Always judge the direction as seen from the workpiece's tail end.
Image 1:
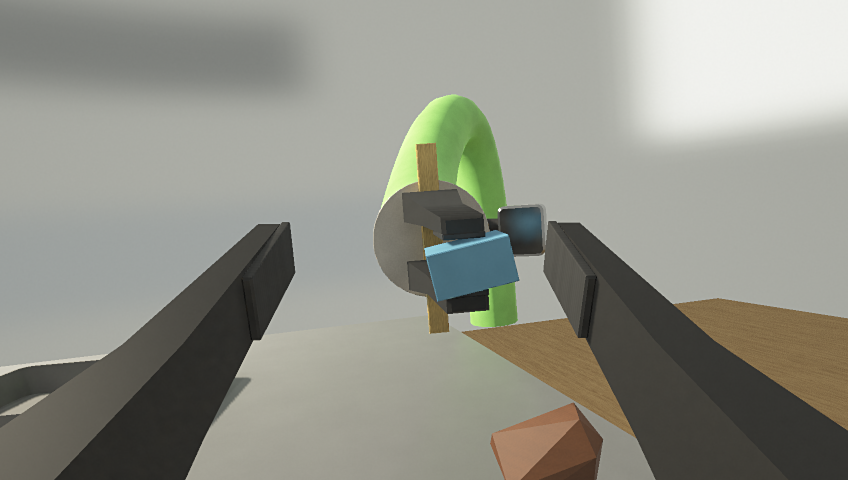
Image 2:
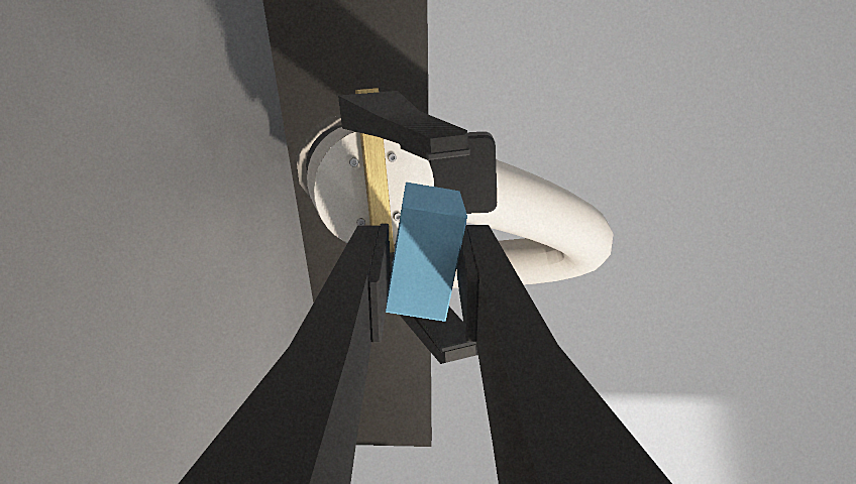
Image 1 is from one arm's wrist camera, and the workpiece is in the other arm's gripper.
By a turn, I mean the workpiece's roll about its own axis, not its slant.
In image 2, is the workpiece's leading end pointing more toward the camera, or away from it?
away
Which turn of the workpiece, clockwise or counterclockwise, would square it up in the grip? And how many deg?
counterclockwise, 10°
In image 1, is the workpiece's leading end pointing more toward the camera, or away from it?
toward
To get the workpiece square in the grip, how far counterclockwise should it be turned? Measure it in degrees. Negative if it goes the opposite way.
10
